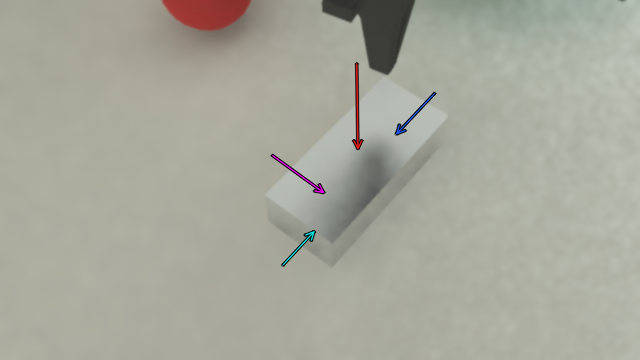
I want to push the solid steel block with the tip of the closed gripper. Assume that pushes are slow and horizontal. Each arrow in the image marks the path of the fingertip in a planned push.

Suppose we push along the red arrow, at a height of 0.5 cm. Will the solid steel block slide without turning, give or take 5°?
No.
